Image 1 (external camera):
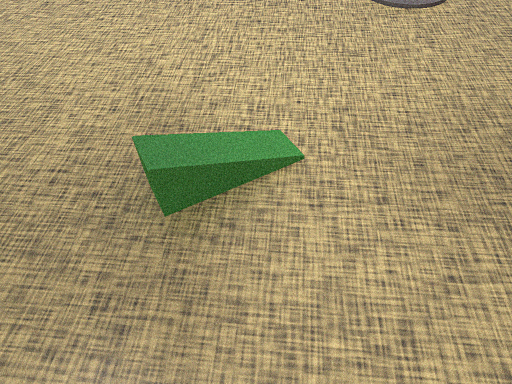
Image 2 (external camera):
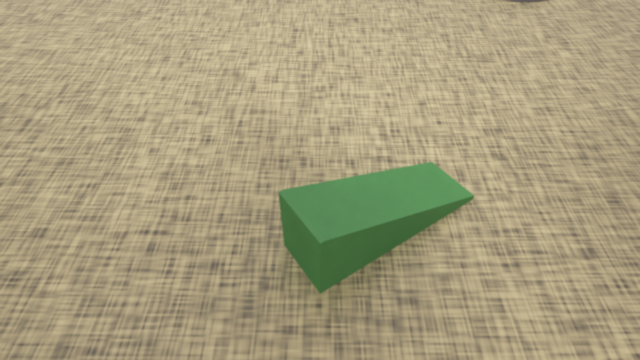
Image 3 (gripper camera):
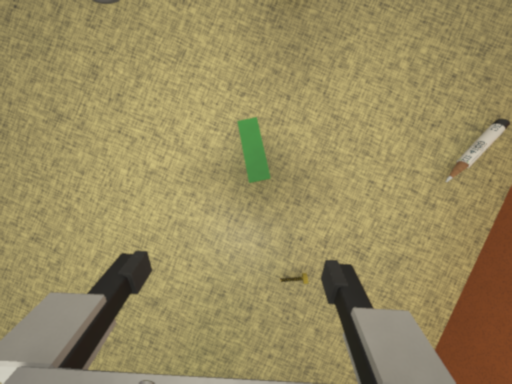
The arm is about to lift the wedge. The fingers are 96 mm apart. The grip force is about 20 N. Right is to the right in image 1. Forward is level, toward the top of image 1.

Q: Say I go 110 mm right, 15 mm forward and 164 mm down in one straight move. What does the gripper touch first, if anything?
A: Nothing
